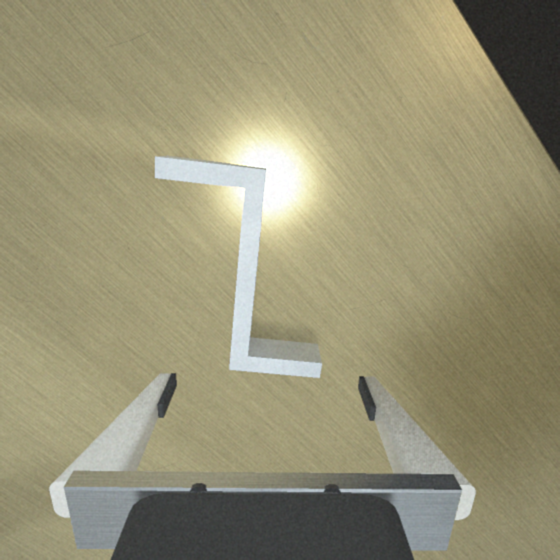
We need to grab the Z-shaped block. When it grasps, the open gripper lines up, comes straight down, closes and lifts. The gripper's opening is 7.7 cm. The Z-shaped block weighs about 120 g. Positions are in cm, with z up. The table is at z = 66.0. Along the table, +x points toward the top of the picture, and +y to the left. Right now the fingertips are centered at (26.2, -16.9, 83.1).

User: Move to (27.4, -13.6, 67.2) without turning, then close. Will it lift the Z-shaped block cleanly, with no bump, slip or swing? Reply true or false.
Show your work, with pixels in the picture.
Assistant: Open fingertips: (182, 251) and (277, 254)
Their height above the table: 1.2 cm
Way in: clear.
The fingers overlap it by 2.1 cm from their tips.
Width at the pads: 1.3 cm
Once gripped, the pads press on it head-on.
Weight: about 120 g
Center of mass: (247, 272), 1.5 cm horizontally from the middle of where it's gripped
The pads can hold that.
Answer: true
